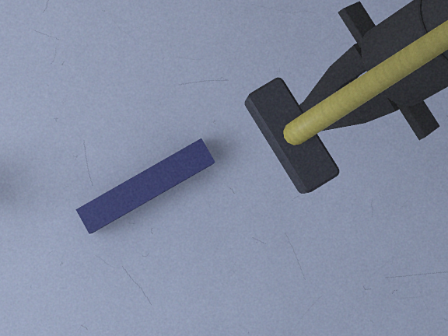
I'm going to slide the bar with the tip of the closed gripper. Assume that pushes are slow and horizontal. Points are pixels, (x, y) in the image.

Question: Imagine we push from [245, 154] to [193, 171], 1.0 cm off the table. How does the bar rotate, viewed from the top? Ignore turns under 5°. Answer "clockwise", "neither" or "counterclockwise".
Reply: neither
